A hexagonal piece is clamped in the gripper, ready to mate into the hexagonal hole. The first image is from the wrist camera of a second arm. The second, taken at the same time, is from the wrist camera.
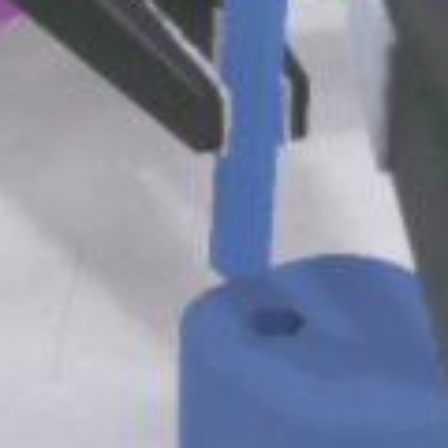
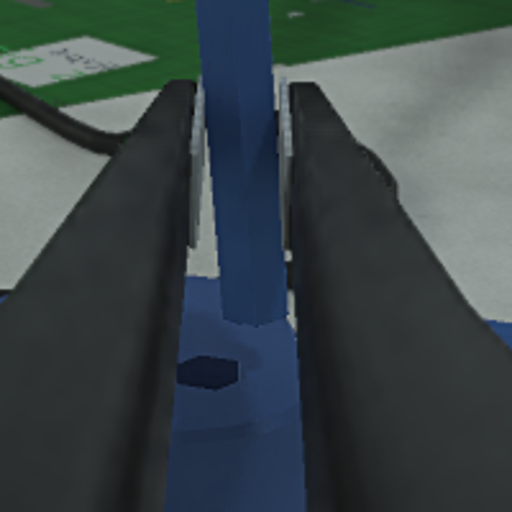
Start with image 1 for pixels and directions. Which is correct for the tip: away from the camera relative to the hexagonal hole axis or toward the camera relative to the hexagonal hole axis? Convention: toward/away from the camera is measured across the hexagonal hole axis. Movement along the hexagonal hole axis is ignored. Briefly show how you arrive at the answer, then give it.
Image 1: tip at [238, 272], hexagonal hole at [274, 321]
Image 2: tip at [256, 310], hexagonal hole at [208, 372]
Let g be the gap along the axis, d the offset away from image 1's camera, and s the offset to the right in image 1
s ≈ -4.5 mm
In image 1 it looks 5.6 mm out along the axis: 0.87 g + 0.5 d = 5.6
In image 2 it looks 5.9 mm out along the axis: 0.9 g - 0.41 d + 0.18 s = 5.9
Solving: g = 7.0 mm, d = -1.0 mm
Answer: toward
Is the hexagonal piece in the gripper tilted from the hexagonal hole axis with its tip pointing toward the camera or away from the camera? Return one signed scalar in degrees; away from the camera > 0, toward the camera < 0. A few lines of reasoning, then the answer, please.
Tip at [238, 272]
30 mm back along its center line: [254, 23]
If it were straight, that would be at [244, 35]
The difference has a component of 14.9 px away from the camera
At about 3.4 px/mm, that's 14.9 / 3.4 = 4.4 mm
Its tail end leans asin(4.4 / 30) = 8° that way, so its tip points toward the camera
Answer: -8
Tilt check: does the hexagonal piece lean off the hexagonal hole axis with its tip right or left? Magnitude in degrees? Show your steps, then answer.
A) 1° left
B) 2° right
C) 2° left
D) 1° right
Tip at [238, 272]
30 mm back along its center line: [254, 23]
If it were straight, that would be at [244, 35]
The difference has a component of 9.0 px right
At about 8.86 px/mm, that's 9.0 / 8.86 = 1.0 mm
Its tail end leans asin(1.0 / 30) = 2° that way, so its tip points left
Answer: C
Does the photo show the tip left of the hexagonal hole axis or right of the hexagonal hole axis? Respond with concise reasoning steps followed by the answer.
Tip at [238, 272], hexagonal hole at [274, 321]
Gap along the axis ≈ 7.0 mm
Pushed straight in, it lands at [237, 324]
Its miss has a component of 37.7 px left
Scale that way ≈ 8.46 px/mm
Offset = 37.7 / 8.46 = 4.5 mm
Answer: left
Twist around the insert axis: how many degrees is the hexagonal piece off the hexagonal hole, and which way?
13°, clockwise
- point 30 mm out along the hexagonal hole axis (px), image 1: [282, 90]
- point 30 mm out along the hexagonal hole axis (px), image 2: [212, 78]
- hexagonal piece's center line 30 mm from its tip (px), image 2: [233, 20]
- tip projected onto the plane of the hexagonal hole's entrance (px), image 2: [254, 376]
